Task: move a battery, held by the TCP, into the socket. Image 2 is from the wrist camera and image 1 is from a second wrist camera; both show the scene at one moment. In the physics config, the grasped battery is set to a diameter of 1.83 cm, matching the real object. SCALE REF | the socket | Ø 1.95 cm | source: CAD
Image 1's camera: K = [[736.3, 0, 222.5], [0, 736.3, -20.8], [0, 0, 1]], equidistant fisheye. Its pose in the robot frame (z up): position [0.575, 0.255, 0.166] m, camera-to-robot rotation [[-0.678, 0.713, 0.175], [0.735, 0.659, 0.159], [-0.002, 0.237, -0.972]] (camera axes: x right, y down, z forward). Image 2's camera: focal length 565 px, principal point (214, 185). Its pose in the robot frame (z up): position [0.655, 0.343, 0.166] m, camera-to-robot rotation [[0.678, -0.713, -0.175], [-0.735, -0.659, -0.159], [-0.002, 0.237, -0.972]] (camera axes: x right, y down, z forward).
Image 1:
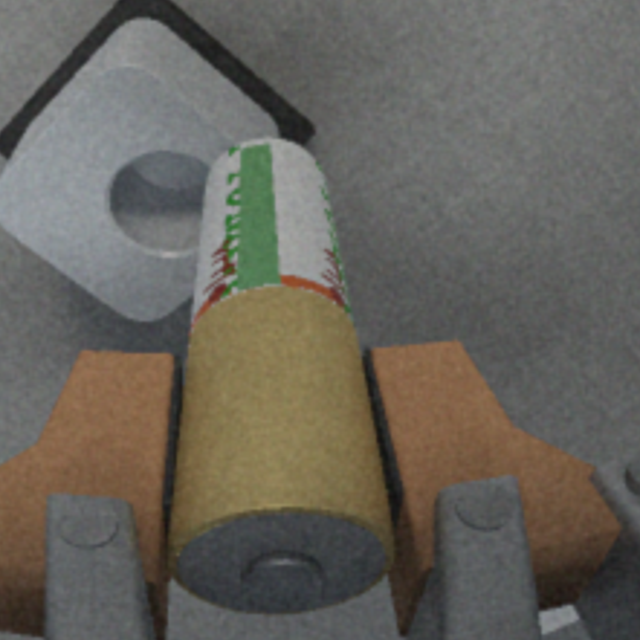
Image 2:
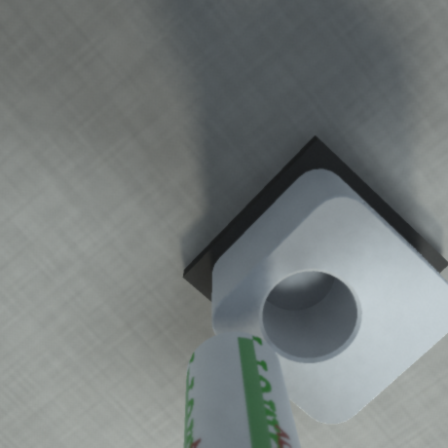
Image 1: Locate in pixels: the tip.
(266, 191)
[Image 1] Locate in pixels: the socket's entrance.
(166, 206)
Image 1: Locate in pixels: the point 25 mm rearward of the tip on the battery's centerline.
(270, 289)
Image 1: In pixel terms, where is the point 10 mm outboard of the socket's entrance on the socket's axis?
(162, 239)
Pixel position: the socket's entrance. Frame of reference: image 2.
(310, 317)
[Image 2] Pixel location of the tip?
(233, 373)
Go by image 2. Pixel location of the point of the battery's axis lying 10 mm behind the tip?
(237, 405)
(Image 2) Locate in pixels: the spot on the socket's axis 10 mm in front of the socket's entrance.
(319, 341)
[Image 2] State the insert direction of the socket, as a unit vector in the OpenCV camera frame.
[0.00, -0.24, 0.97]
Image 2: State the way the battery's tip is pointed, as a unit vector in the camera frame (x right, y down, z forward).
[-0.03, -0.25, 0.97]
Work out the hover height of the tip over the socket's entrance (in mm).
8
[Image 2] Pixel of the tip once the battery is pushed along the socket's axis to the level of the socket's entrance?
(232, 351)
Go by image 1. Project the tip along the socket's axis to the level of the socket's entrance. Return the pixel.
(263, 166)
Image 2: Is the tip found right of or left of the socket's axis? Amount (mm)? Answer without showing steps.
17 mm left
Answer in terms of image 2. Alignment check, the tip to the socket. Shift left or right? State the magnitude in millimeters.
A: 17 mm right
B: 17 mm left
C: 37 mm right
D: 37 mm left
A
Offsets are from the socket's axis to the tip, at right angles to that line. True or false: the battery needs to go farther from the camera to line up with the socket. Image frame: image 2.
False
